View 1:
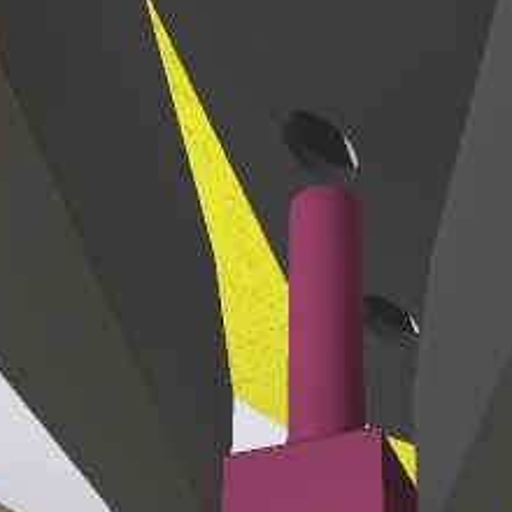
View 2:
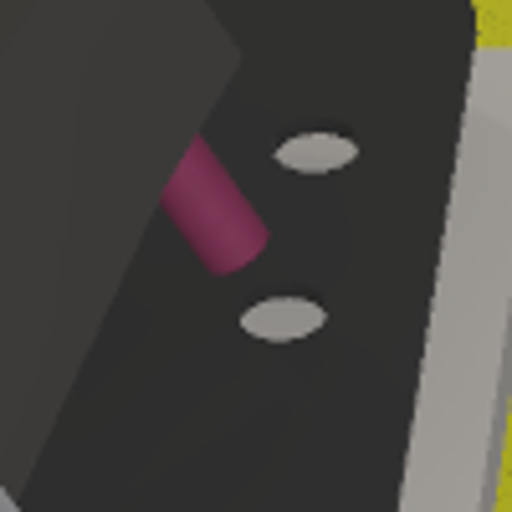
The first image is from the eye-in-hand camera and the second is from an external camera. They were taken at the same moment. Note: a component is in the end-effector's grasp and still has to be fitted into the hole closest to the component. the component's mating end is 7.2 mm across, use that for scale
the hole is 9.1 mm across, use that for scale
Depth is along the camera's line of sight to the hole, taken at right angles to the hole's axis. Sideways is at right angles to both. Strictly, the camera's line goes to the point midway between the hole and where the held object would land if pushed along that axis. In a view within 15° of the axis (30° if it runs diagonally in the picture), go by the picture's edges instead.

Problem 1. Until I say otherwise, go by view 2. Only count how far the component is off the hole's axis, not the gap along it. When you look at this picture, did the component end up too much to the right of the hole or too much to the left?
left
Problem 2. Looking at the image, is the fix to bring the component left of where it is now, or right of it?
The fix is to bring it right.
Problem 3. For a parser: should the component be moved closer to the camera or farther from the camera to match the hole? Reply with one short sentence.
It should be moved closer to the camera.
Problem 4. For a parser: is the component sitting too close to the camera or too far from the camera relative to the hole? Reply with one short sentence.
It is too far from the camera.
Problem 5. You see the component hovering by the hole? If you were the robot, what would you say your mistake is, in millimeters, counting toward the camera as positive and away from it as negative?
-2.1 mm
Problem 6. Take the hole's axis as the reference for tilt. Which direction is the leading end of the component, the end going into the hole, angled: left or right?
right
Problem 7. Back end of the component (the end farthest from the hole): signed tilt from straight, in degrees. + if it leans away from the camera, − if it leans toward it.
12°
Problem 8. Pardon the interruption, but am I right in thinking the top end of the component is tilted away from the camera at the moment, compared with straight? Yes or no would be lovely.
Yes
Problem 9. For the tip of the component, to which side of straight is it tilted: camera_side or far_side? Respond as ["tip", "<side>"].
["tip", "camera_side"]
